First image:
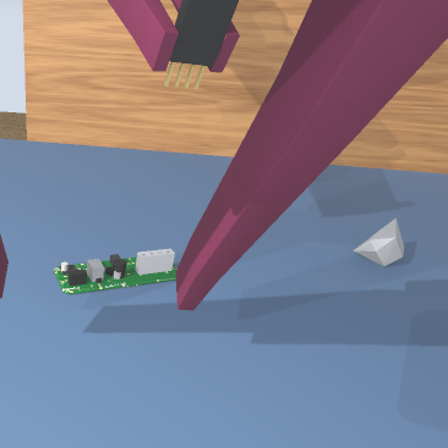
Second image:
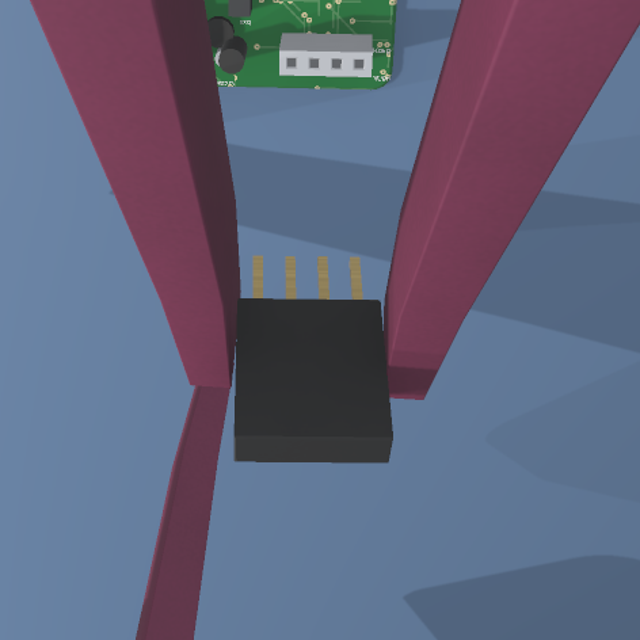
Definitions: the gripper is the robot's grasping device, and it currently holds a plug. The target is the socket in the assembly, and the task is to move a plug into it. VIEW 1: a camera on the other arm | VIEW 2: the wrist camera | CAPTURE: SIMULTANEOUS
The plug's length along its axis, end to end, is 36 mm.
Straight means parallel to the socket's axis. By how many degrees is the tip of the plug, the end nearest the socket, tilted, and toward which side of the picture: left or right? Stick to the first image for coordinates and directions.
10.6° to the left
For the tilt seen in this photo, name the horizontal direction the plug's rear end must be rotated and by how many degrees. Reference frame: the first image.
Left, 10.6°
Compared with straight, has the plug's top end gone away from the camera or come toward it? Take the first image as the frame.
Toward
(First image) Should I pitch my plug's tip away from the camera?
No.
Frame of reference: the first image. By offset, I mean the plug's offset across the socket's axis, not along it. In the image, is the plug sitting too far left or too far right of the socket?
Left
